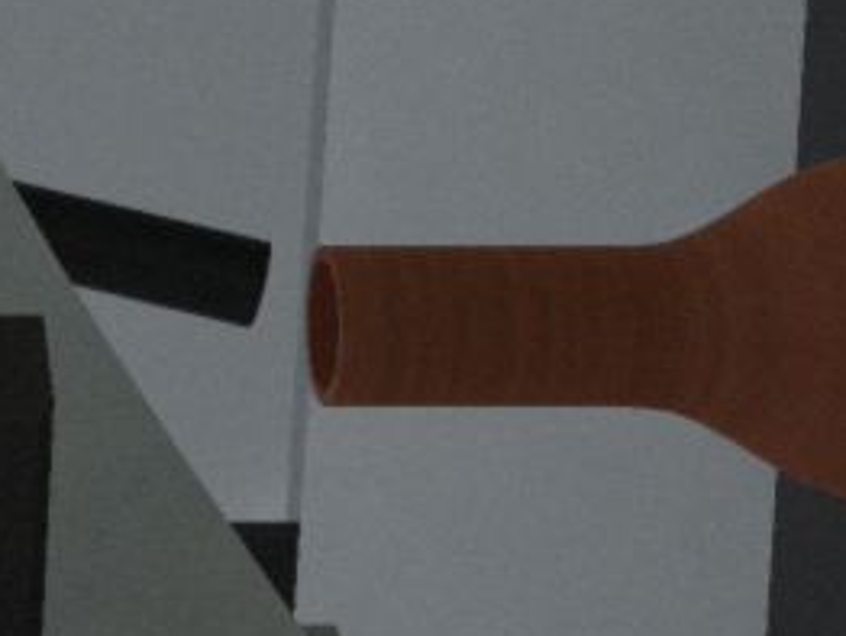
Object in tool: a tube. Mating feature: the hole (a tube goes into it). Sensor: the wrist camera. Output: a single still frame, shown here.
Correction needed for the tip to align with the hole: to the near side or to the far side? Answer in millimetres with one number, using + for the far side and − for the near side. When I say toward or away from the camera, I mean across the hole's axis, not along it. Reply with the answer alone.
-6

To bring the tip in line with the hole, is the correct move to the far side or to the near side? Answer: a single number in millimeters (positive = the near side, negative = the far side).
6

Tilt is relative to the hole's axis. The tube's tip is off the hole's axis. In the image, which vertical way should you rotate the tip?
Up

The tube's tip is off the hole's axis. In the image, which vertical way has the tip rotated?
Down

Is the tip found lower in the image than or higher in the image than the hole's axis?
Higher

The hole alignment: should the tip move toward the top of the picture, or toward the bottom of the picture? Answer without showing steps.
Down
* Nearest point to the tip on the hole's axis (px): [272, 325]
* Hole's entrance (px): [322, 325]
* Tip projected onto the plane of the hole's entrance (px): [307, 285]
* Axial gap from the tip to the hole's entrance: 5 mm
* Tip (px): [259, 284]
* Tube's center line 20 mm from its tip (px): [69, 238]
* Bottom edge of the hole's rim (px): [323, 391]

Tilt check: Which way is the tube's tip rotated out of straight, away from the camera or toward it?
The tip is rotated 3.4° toward the camera.
